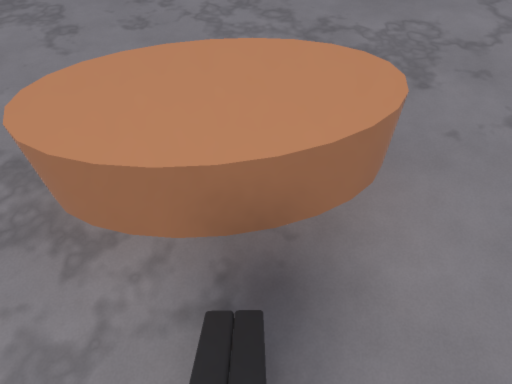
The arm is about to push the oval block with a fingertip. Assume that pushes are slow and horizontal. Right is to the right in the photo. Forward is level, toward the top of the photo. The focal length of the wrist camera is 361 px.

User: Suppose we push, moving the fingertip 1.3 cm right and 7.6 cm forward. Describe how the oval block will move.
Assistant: It slides, and turns counterclockwise by about 20° (seen from above).
